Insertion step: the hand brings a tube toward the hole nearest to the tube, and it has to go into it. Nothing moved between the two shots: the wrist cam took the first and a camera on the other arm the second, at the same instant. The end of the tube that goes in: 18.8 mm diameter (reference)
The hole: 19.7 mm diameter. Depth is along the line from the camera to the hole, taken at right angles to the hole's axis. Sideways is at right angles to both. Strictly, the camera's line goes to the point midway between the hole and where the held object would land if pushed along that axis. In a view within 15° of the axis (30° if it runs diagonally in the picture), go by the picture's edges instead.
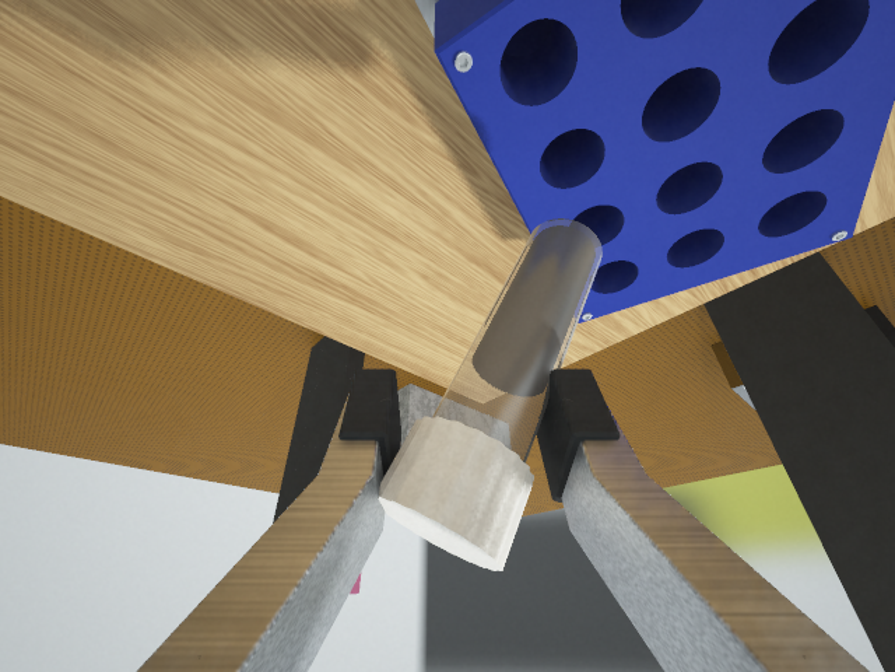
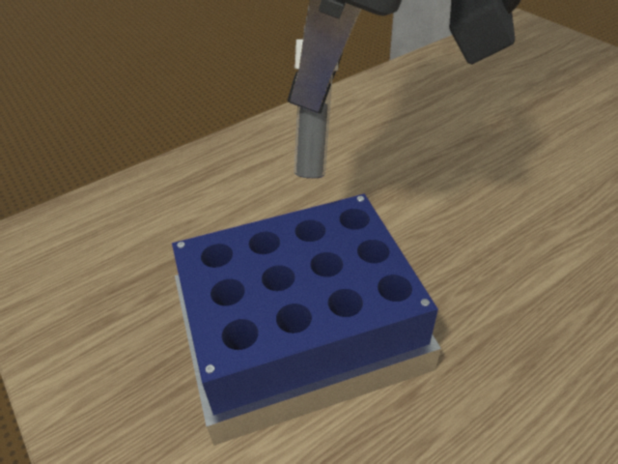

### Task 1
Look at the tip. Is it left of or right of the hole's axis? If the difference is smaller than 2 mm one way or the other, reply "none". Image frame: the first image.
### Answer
Left
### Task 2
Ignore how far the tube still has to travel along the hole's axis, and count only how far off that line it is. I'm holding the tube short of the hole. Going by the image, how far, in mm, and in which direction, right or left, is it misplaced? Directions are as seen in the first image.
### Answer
8 mm, left
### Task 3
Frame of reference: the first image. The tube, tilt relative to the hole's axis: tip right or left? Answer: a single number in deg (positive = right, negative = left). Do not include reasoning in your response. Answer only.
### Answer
23
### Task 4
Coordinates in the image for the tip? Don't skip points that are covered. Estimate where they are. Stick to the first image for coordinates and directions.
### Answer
(564, 248)
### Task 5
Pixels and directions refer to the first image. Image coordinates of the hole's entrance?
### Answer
(571, 160)
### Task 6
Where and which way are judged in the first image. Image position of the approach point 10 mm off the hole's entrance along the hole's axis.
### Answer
(578, 179)
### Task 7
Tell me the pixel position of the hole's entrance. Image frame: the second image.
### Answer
(310, 230)
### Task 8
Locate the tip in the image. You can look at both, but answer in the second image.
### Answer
(309, 175)
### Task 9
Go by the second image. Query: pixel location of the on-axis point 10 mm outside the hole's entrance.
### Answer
(309, 219)
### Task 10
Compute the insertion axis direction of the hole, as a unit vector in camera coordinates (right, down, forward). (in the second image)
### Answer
[0.03, 0.70, 0.71]
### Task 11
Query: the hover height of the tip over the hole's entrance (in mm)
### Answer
38
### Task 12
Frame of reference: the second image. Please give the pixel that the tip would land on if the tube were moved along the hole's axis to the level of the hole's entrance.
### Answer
(311, 221)
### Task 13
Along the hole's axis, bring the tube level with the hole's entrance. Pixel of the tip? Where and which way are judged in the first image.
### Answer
(543, 164)
